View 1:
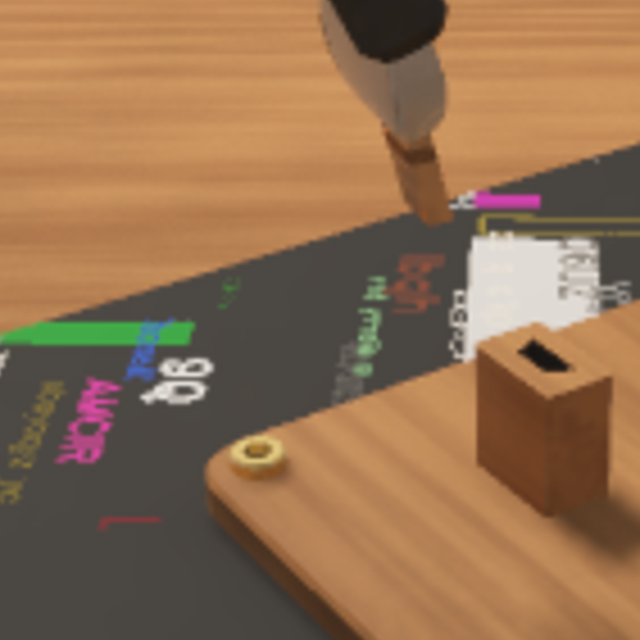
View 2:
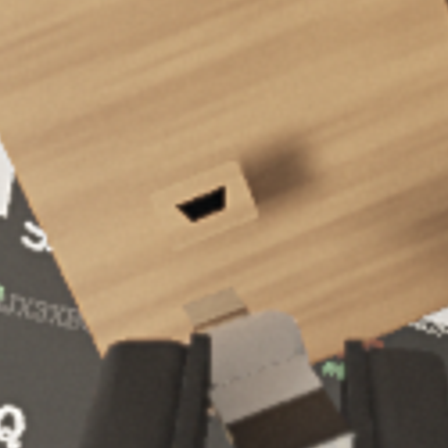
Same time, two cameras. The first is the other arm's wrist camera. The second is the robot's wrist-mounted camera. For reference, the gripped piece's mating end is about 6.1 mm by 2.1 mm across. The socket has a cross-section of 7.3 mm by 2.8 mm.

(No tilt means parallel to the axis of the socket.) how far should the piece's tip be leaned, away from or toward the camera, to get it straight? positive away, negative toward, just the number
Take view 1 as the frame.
-15.8°

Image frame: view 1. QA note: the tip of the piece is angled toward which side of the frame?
Right

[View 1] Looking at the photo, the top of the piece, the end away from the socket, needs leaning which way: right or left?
right

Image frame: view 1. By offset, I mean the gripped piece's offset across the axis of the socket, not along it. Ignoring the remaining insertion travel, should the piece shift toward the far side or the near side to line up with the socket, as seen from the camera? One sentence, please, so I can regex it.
It should shift toward the far side.

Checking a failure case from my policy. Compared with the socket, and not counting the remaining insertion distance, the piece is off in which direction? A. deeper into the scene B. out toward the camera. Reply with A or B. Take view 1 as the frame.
B

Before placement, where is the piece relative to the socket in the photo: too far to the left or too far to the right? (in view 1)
It's too far to the left.

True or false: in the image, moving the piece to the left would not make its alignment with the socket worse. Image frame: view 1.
False

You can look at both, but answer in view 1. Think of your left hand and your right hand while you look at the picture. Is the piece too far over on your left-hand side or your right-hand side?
It's too far over on the left-hand side.
